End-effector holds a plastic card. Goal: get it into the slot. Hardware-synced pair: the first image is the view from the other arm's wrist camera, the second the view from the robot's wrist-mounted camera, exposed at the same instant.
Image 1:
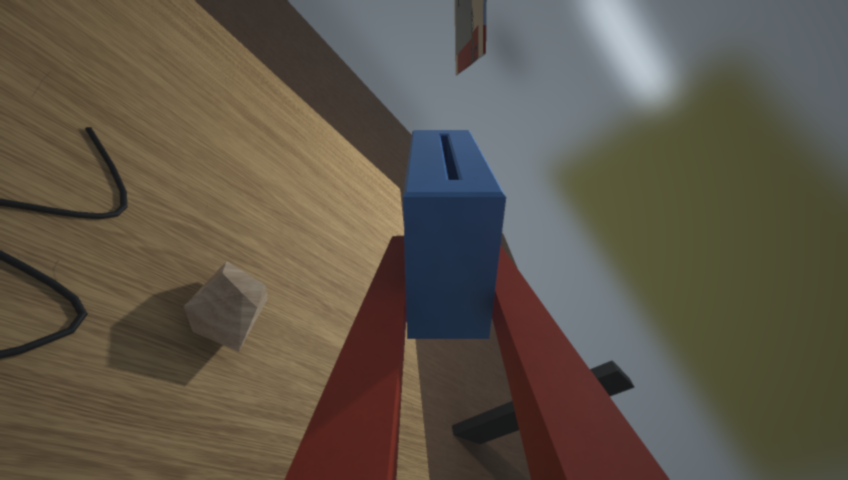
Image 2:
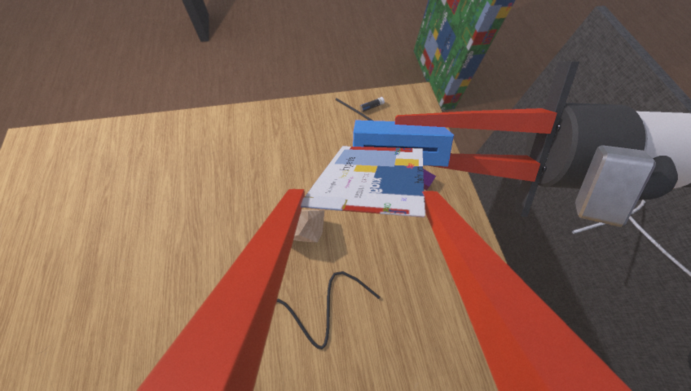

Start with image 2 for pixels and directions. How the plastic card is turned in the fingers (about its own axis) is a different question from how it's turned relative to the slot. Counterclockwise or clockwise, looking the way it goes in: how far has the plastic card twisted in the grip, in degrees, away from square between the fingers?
counterclockwise, 3 degrees
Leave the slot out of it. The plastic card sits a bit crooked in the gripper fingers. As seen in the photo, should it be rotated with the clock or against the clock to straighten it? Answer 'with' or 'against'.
with
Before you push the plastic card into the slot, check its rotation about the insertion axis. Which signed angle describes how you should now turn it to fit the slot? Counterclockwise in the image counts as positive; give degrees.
-3°
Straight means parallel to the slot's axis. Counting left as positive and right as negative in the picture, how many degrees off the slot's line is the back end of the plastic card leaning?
9°
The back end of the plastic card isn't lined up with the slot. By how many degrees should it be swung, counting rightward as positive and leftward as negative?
+9°
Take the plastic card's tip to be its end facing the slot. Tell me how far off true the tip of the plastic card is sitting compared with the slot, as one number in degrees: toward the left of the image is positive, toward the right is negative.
-9°
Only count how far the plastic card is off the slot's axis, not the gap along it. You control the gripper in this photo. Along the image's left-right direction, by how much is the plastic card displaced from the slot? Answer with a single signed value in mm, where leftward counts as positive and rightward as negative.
+12.9 mm
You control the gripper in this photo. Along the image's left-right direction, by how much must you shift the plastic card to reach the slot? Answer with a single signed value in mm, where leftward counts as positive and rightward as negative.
-12.9 mm
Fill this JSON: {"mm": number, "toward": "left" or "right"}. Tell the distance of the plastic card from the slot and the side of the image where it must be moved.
{"mm": 12.9, "toward": "right"}
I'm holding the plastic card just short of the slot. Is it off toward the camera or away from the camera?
It's off toward the camera.
